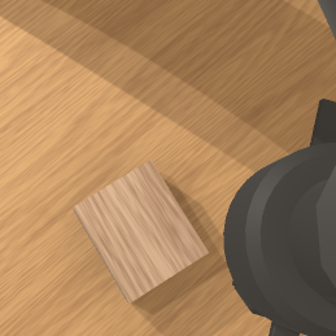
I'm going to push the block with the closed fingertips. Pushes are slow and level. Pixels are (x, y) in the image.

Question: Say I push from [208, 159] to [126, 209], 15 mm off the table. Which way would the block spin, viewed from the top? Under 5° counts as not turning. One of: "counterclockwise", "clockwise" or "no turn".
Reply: counterclockwise
